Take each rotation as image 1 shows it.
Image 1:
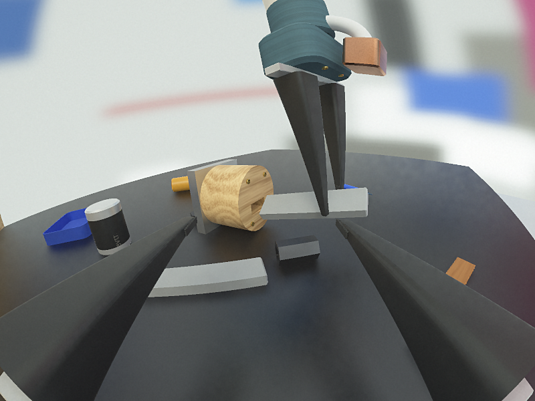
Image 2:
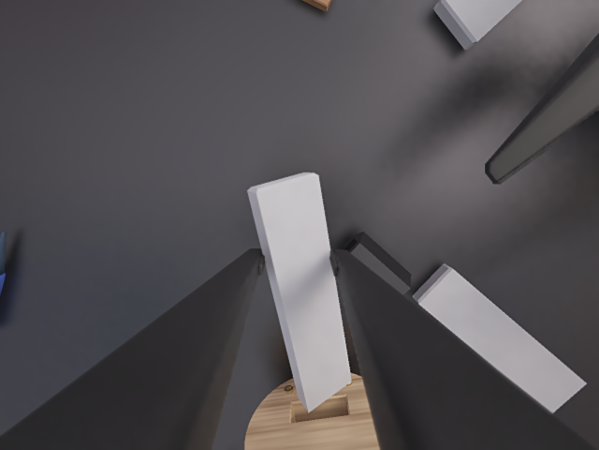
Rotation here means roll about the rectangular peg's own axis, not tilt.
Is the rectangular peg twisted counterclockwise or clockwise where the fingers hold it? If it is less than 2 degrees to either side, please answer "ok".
counterclockwise
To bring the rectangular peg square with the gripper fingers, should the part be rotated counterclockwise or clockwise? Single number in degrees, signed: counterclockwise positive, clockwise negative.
-31
